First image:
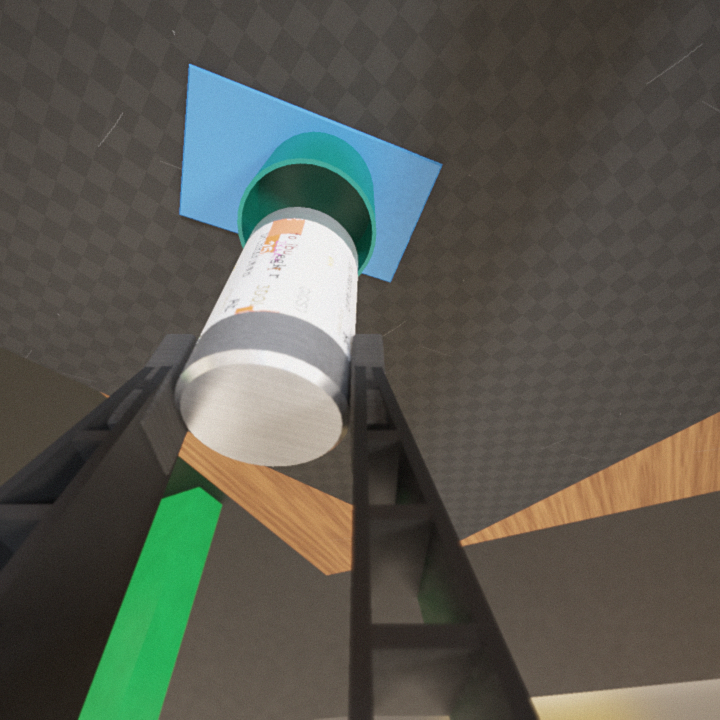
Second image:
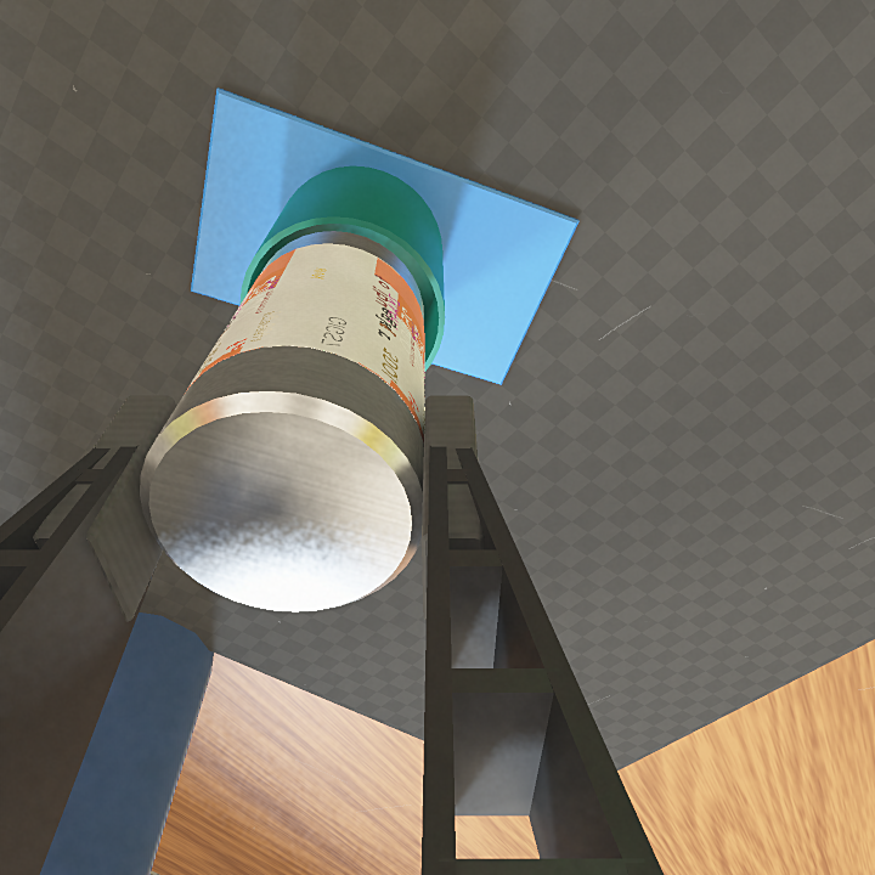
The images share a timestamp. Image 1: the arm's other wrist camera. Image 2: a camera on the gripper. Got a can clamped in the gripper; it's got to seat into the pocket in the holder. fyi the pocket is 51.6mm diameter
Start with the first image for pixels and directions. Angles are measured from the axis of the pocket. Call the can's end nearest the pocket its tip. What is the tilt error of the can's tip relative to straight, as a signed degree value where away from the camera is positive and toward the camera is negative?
-3°
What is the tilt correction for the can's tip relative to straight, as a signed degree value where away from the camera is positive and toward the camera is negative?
+3°
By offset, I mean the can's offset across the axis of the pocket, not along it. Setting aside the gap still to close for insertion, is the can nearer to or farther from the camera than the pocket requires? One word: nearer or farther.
farther
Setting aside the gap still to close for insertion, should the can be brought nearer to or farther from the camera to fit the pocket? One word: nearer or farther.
nearer
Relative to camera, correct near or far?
Near
